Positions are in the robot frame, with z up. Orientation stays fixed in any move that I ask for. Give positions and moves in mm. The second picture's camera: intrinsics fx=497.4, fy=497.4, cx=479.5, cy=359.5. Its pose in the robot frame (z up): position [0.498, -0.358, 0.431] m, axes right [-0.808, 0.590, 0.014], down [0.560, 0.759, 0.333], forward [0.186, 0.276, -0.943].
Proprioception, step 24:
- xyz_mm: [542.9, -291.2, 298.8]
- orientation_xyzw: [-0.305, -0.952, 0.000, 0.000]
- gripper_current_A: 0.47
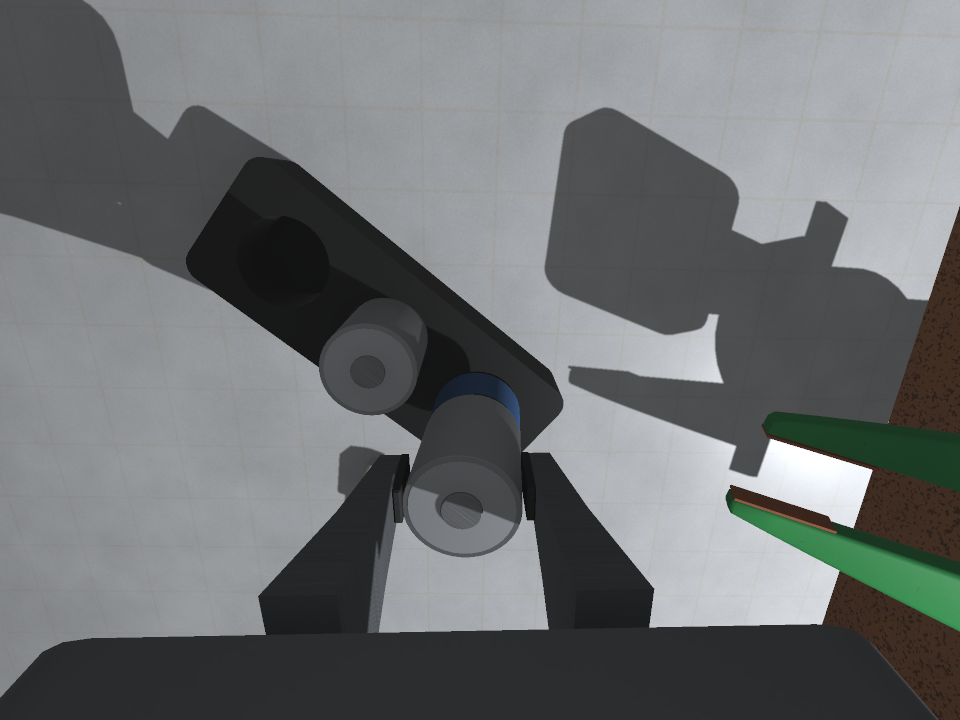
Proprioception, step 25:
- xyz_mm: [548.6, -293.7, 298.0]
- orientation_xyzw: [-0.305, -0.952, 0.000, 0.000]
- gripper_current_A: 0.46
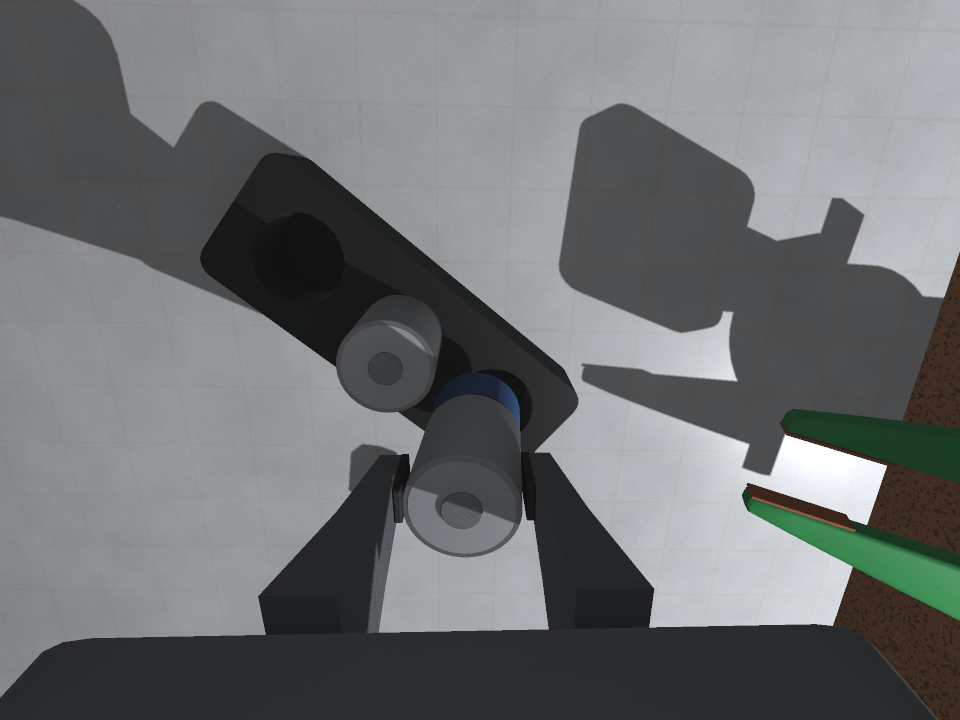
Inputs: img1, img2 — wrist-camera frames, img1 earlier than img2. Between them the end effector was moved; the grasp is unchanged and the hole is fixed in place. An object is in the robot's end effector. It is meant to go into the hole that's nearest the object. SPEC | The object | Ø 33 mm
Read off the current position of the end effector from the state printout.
[548.6, -293.7, 298.0]
